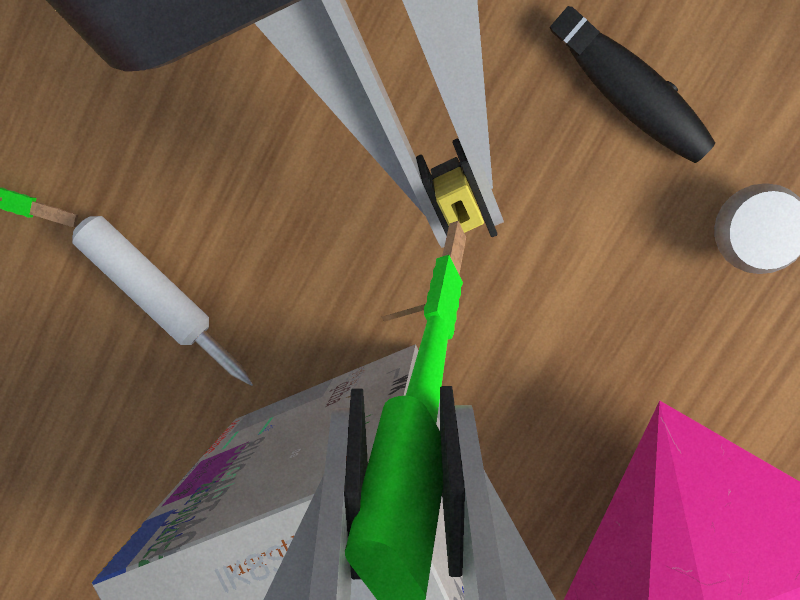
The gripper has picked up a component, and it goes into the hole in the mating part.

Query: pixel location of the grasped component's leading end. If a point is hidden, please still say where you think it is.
(458, 230)
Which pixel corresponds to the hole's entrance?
(460, 211)
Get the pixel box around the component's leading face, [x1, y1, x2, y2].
[449, 219, 466, 240]
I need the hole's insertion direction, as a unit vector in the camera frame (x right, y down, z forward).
[-0.01, -0.41, 0.91]
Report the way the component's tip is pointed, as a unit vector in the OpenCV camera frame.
[0.17, -0.58, 0.80]
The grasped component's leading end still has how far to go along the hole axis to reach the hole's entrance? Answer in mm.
10.5 mm
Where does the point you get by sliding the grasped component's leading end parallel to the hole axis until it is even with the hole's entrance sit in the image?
(453, 212)
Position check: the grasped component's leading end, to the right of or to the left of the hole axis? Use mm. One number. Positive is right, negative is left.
-1.3
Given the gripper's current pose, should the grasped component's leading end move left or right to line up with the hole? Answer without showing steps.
right
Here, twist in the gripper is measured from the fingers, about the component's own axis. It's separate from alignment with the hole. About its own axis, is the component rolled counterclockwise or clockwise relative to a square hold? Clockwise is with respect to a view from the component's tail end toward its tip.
counterclockwise
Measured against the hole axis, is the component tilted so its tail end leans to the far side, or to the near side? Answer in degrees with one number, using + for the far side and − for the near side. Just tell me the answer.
8
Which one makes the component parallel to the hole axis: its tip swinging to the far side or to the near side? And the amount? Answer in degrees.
far side, 8 degrees
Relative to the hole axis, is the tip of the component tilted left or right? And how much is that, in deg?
right, 13 degrees
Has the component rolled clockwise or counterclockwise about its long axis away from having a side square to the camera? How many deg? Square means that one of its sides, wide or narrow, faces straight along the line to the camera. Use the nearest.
counterclockwise, 33 degrees
